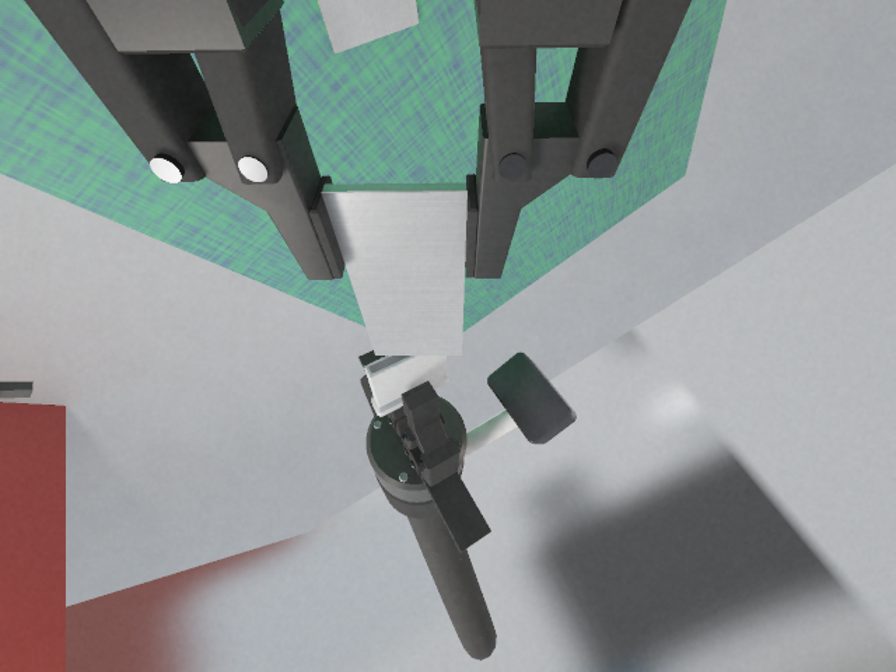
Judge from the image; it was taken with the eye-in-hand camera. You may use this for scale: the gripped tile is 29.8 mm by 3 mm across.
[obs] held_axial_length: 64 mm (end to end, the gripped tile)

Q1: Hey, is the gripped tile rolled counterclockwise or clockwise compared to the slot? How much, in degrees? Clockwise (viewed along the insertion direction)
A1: 31° clockwise

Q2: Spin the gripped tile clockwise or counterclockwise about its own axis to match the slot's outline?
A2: counterclockwise

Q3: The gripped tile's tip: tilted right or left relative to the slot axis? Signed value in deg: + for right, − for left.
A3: 2

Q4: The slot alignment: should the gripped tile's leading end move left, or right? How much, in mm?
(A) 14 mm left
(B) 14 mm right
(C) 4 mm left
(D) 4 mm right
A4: C

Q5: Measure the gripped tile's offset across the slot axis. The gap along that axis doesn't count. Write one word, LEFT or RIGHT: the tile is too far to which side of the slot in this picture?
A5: RIGHT

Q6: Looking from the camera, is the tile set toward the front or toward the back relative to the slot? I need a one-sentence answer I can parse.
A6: It is set toward the front.

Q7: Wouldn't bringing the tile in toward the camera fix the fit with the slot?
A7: No

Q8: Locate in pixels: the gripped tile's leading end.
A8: (418, 352)

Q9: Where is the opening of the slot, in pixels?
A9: (407, 353)

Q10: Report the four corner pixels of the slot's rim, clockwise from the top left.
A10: (368, 366), (439, 334), (443, 340), (371, 373)

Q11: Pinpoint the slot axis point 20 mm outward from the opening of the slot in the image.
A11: (403, 321)

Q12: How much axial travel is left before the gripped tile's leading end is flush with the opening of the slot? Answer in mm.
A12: 10 mm

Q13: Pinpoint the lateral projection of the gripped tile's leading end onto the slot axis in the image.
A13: (405, 338)

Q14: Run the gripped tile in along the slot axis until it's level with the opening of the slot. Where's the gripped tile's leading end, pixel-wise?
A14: (419, 366)

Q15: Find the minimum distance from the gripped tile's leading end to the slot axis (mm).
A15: 8
